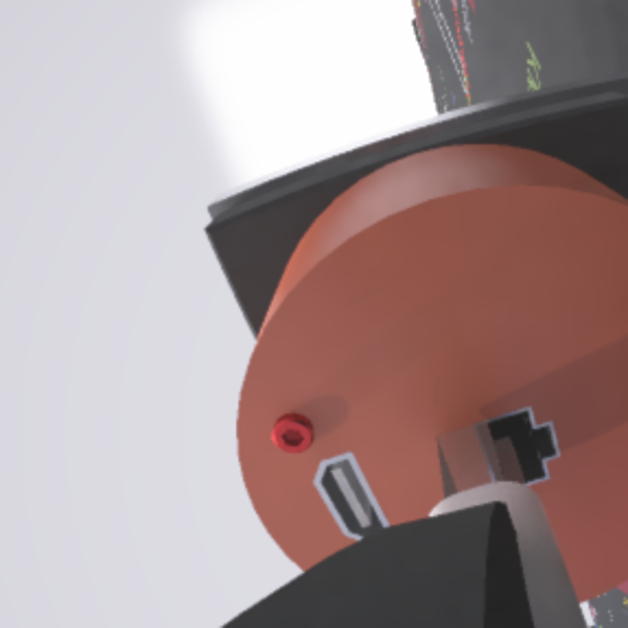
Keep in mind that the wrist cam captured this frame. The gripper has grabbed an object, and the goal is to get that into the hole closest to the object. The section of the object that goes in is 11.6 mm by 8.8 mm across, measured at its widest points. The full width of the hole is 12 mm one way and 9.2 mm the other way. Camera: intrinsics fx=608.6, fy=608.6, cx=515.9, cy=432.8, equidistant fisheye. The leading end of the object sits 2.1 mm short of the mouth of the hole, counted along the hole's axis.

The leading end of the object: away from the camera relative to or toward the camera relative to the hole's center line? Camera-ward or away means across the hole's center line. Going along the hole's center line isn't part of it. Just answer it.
Toward

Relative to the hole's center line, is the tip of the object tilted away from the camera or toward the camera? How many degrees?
6 degrees away

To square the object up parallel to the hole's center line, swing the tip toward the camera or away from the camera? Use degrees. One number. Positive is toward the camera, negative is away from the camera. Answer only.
6

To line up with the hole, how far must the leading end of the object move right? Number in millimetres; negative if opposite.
5.4

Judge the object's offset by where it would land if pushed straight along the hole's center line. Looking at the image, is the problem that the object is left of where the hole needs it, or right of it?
It's left of it.
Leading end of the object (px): (474, 463)
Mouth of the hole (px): (513, 452)
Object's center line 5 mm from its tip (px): (478, 484)
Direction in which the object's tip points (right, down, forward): [-0.18, -0.48, 0.86]
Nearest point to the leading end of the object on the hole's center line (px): (516, 461)
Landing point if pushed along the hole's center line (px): (471, 453)
